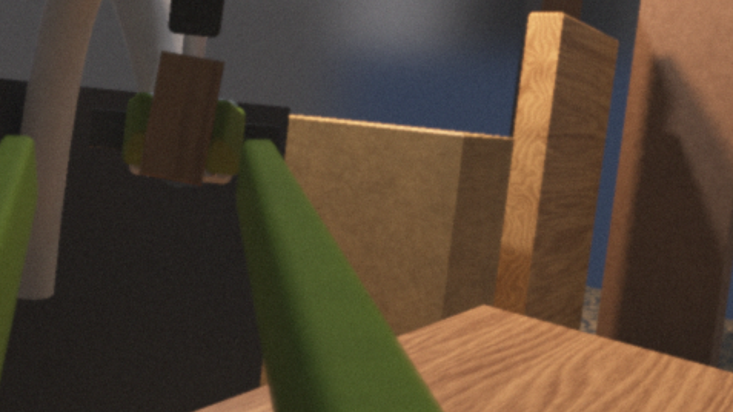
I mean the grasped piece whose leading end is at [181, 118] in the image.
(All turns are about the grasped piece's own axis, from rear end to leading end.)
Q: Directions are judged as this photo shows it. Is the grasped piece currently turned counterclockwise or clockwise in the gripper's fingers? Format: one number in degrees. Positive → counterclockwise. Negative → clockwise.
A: -4.8
